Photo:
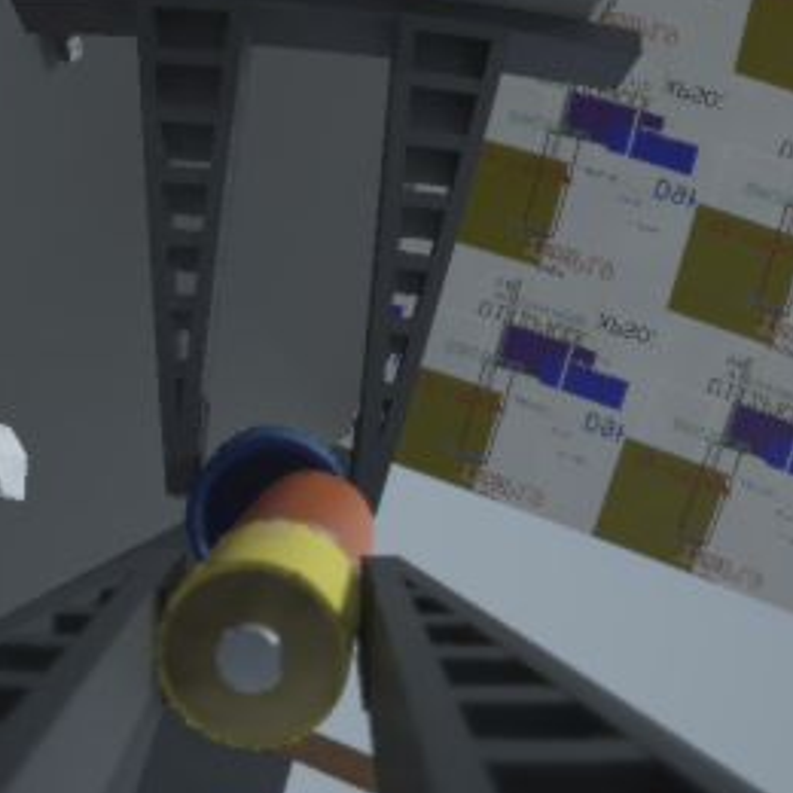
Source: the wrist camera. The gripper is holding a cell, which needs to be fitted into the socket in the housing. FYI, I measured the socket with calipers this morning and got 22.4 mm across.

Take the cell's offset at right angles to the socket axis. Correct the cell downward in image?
No

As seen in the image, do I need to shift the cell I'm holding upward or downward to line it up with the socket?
upward

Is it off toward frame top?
No

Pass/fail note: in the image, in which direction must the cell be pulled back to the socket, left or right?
Left

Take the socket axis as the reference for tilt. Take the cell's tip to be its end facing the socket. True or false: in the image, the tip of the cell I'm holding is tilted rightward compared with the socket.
True

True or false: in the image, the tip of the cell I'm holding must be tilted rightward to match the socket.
False
